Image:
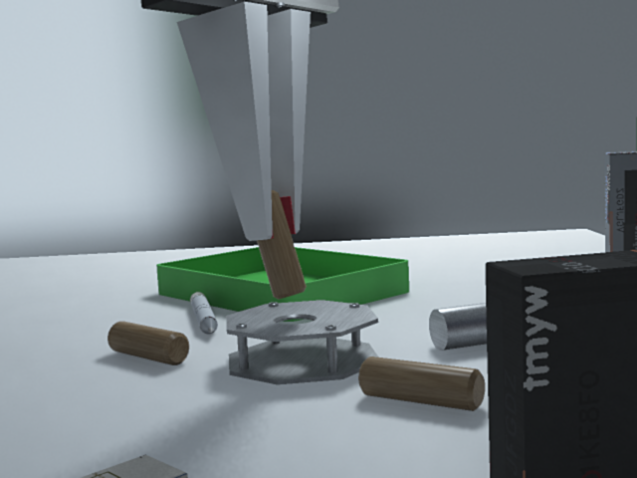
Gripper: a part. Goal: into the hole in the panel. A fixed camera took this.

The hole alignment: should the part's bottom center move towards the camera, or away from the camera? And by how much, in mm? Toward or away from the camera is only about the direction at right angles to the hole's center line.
Can't tell exactly from this view: probably between 5 mm towards and 5 mm away. A closer look or another angle would help.
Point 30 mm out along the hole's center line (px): (292, 262)
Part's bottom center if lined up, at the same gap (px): (293, 294)
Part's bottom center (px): (291, 295)
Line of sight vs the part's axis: 88 degrees
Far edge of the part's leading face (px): (291, 294)
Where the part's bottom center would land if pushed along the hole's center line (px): (292, 320)
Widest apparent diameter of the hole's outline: 39 px
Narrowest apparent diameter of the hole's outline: 9 px

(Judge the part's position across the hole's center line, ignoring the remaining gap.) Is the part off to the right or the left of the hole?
It's off to the left.

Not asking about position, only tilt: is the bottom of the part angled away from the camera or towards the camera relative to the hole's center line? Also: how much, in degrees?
10 degrees towards
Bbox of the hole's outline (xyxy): [275, 314, 314, 323]

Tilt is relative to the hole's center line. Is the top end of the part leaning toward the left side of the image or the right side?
Left side

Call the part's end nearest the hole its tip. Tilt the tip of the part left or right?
Left
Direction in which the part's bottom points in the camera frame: [0.29, 0.96, -0.02]
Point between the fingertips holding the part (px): (273, 237)

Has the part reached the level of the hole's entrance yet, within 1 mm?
No
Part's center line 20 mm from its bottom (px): (280, 258)
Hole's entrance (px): (295, 319)
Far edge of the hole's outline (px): (294, 314)
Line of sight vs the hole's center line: 77 degrees
